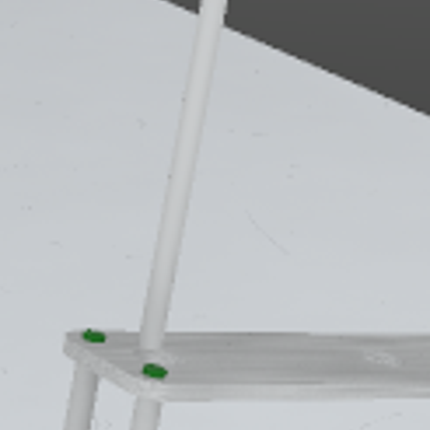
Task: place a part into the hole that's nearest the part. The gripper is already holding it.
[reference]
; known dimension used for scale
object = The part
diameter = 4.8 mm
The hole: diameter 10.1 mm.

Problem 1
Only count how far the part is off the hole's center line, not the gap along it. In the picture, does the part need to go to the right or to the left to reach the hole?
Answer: It needs to go to the right.
